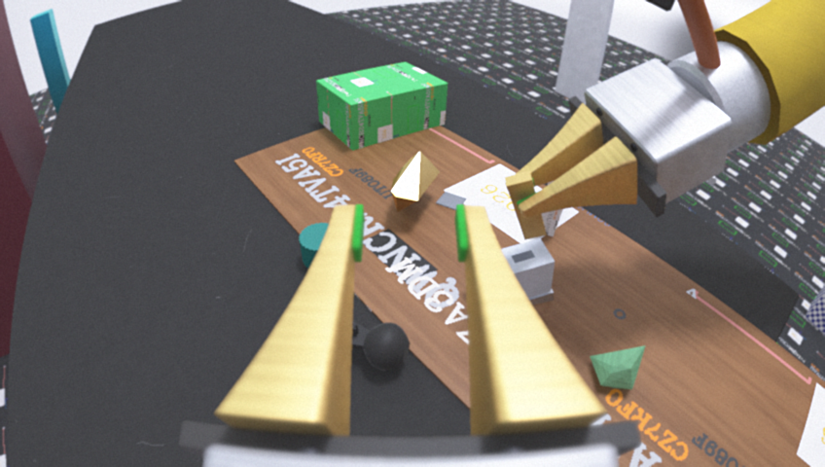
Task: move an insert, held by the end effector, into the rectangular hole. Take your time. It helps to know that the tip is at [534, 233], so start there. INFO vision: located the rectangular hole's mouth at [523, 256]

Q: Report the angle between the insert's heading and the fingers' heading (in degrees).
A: 90 deg
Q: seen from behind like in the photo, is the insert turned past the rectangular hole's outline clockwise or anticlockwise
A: clockwise
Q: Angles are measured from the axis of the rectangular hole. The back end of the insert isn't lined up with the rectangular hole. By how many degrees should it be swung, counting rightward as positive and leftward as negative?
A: +12°
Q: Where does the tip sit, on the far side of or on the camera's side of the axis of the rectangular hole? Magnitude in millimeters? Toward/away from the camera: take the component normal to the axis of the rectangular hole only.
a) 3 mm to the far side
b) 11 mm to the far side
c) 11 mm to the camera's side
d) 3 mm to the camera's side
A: a
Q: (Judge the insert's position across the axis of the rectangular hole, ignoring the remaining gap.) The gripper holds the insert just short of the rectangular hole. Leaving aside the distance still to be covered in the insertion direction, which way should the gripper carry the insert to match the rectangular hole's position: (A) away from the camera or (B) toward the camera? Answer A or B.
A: B
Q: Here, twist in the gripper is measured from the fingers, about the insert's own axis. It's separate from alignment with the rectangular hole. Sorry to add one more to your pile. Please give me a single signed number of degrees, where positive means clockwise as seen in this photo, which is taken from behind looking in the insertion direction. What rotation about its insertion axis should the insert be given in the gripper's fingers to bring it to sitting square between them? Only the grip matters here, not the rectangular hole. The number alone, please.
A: -16
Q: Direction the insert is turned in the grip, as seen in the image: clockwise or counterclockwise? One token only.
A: clockwise
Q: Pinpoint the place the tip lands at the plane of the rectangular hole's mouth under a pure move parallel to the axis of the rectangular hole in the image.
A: [533, 253]
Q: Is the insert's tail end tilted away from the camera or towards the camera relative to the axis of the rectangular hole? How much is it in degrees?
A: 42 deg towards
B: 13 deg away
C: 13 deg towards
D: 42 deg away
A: C
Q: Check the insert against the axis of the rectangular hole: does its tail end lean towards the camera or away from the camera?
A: towards
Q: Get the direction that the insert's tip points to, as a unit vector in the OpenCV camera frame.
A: [0.39, 0.55, 0.74]
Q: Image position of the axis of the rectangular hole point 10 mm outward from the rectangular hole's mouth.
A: [523, 245]
